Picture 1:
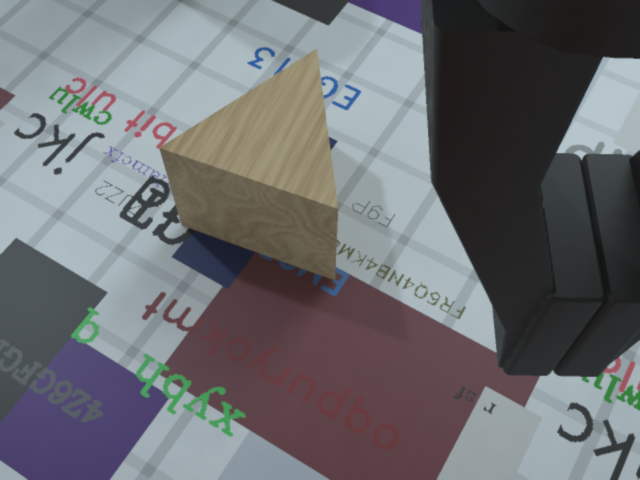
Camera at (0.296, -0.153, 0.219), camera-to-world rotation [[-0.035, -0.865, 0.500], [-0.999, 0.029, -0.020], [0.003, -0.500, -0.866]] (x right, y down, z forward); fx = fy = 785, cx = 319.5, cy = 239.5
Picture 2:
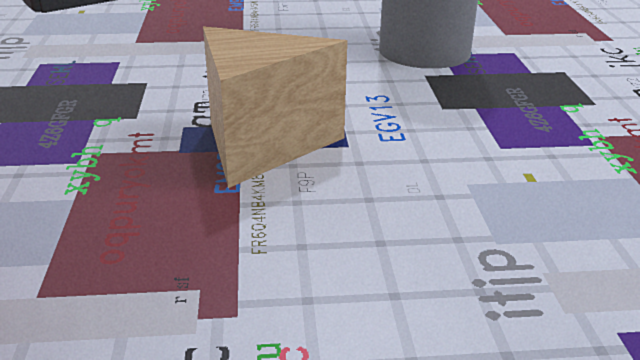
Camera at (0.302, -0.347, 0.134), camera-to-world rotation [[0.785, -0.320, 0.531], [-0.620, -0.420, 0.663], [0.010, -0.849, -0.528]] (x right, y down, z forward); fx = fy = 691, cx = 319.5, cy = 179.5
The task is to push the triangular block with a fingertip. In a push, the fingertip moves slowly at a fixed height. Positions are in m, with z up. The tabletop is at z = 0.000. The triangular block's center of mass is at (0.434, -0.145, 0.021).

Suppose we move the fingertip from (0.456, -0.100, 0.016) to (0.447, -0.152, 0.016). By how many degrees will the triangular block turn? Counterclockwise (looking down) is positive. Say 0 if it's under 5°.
-25
